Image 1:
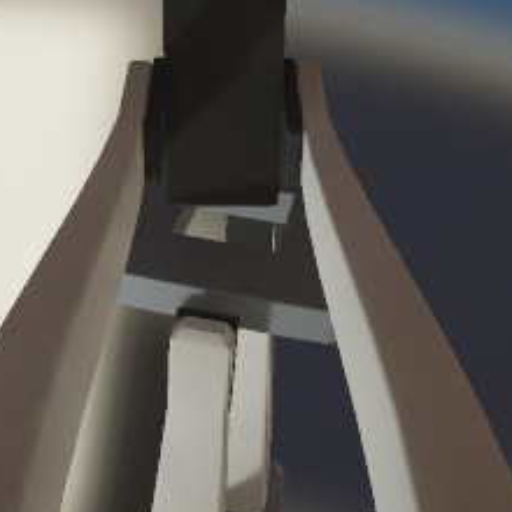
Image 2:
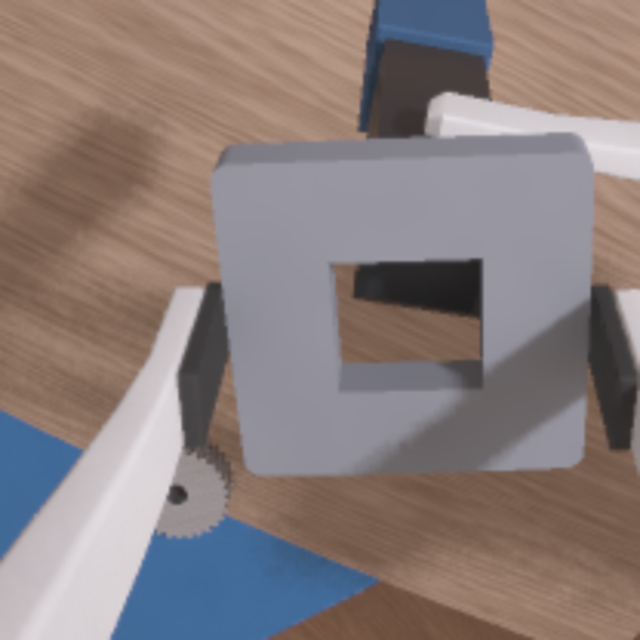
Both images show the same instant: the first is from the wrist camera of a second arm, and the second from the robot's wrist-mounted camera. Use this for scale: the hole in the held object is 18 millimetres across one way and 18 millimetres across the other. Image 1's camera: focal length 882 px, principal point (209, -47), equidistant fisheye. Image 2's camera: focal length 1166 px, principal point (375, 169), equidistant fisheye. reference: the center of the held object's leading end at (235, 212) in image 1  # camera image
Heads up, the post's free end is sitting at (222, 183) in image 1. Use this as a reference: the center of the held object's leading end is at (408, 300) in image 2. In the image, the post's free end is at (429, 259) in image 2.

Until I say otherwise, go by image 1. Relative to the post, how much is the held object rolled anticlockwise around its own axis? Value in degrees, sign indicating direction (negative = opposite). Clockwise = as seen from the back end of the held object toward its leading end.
13
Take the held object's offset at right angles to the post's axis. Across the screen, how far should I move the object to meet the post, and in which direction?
2 mm to the left
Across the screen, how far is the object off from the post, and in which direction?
2 mm to the right
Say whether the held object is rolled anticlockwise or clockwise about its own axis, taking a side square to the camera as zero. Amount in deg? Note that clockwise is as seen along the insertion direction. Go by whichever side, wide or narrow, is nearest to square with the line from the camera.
Anticlockwise, 10°
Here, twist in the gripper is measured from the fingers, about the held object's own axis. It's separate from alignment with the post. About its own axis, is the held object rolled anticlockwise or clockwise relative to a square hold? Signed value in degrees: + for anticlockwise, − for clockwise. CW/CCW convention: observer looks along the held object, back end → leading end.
2
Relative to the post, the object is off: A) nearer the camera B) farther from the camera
B
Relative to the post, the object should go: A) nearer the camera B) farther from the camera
A
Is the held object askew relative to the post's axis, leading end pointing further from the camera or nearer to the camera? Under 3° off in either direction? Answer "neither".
neither
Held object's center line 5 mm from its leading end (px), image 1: (233, 236)
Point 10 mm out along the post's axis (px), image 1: (222, 232)
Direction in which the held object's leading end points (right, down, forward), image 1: [0.05, -0.95, -0.30]
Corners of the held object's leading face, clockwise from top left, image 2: (217, 143), (586, 130), (576, 436), (252, 445)
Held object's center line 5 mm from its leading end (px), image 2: (408, 320)
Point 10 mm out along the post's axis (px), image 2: (430, 299)
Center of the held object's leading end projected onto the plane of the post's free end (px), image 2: (408, 271)
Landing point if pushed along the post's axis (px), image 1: (236, 176)
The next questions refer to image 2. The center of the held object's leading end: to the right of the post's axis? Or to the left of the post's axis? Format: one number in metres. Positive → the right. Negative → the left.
-0.003
